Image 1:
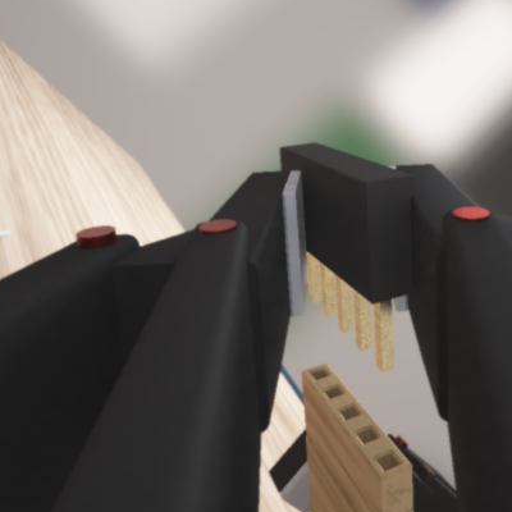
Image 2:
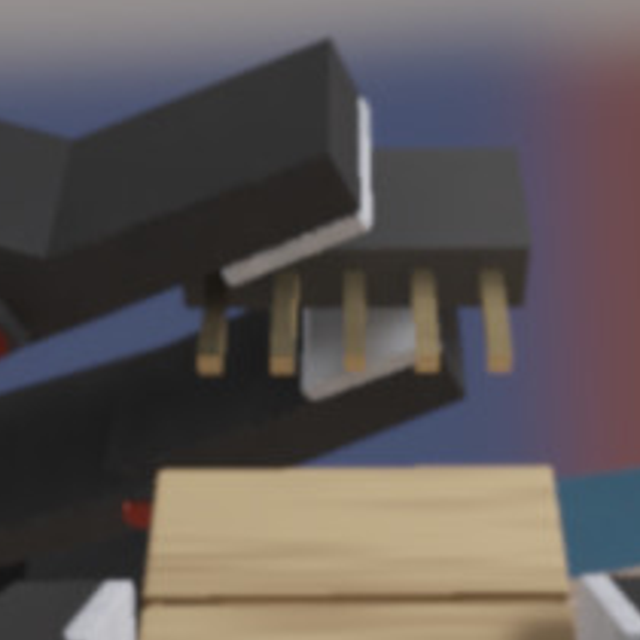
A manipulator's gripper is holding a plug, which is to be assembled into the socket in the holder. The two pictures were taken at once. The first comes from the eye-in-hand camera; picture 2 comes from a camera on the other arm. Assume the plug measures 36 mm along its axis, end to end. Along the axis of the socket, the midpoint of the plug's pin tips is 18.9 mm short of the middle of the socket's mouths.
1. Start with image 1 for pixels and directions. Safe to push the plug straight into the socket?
Yes. It's lined up and straight, so slide it straight in.
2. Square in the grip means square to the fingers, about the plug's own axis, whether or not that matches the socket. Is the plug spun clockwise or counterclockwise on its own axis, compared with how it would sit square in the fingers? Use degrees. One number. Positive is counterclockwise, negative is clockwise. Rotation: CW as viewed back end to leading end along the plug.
25
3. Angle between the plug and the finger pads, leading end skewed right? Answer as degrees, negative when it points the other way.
0
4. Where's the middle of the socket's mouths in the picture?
(349, 411)
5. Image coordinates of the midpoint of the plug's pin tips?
(346, 329)
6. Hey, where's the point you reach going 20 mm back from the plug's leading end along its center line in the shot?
(341, 237)
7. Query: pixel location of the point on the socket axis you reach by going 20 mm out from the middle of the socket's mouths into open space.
(345, 325)
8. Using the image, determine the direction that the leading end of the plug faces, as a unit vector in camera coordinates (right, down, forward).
[0.05, 0.98, 0.19]
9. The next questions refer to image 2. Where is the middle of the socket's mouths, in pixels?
(354, 490)
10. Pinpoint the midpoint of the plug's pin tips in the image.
(354, 364)
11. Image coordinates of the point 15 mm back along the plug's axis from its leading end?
(354, 280)
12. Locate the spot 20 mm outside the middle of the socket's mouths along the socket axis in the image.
(353, 359)
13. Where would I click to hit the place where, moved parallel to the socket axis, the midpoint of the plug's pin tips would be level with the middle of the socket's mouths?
(356, 488)
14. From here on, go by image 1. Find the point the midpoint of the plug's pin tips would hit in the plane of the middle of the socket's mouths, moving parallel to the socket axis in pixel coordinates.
(350, 410)
